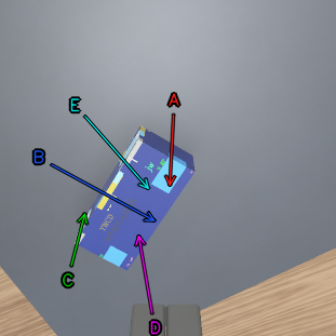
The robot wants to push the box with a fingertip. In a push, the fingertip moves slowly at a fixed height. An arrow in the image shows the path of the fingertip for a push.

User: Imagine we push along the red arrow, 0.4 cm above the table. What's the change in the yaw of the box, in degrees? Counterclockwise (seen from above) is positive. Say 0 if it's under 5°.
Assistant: -19
